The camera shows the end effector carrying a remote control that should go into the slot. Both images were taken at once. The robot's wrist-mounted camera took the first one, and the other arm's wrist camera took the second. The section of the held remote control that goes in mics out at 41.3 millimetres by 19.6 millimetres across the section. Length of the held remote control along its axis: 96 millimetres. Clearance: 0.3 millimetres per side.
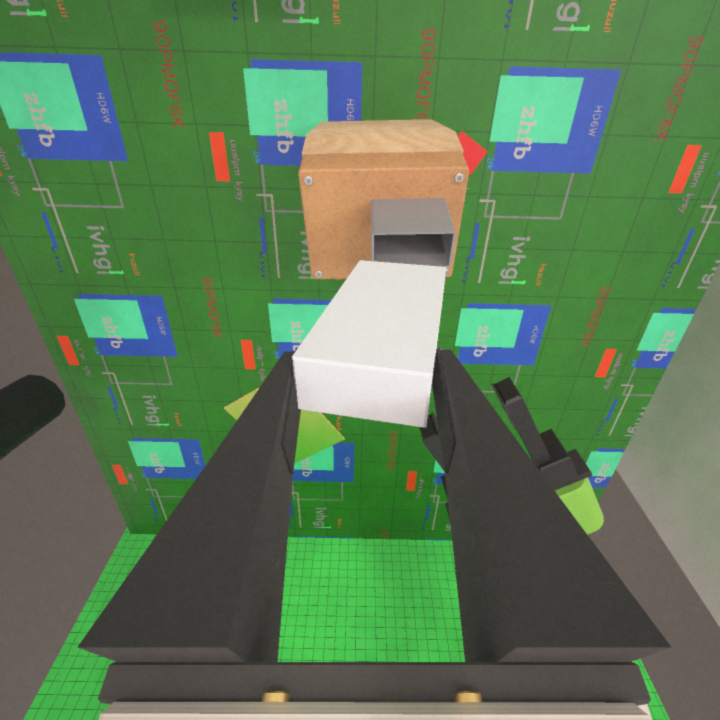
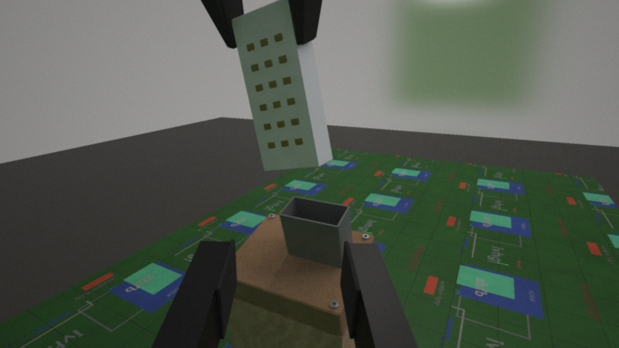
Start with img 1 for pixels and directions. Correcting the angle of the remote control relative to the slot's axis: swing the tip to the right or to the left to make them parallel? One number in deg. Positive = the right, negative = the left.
-9
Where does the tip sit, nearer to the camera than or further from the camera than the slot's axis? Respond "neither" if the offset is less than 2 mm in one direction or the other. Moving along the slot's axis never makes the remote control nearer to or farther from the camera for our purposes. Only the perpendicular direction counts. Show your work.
Img 1: tip at [401, 282], slot at [412, 251]
Img 2: tip at [298, 166], slot at [314, 210]
Let g be the gap along the axis, d the offset away from img 1's camera, and s the offset to the right in img 1
s ≈ -7.7 mm
In img 1 it looks 13.9 mm out along the axis: 0.54 g + 0.84 d + 0.02 s = 13.9
In img 2 it looks 29.9 mm out along the axis: 0.79 g - 0.57 d - 0.22 s = 29.9
Solving: g = 32.6 mm, d = -4.3 mm
So: nearer
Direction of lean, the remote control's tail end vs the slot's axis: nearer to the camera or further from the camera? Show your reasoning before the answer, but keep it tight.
Tip at [401, 282]
50 mm back along its center line: [384, 327]
If it were straight, that would be at [409, 356]
The difference has a component of 27.1 px nearer to the camera
At about 1.79 px/mm, that's 27.1 / 1.79 = 15.1 mm
Its tail end leans asin(15.1 / 50) = 18° that way, so its tip points further from the camera
So: nearer
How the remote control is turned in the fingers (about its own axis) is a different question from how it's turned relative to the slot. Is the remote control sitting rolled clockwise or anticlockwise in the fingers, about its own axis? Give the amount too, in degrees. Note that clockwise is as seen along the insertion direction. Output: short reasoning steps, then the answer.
Across its tip, its midline runs from [361, 279] to [442, 286]
Square in the fingers, that would run from [361, 280] to [442, 285]
So it's rolled about 2° clockwise
So: 2° clockwise
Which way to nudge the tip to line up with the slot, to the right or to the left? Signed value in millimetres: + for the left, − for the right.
-7.7
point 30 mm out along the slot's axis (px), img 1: [417, 284]
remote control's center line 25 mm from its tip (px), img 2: [290, 128]
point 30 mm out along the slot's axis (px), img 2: [308, 173]
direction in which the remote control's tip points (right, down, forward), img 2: [0.19, 0.96, 0.19]
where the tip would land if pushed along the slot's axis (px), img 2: [305, 205]
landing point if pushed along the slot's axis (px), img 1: [397, 246]
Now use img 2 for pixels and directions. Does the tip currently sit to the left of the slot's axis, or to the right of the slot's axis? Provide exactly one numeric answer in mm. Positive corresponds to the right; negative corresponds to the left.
-5.5
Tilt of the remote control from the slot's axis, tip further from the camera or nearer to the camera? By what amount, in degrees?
20° nearer
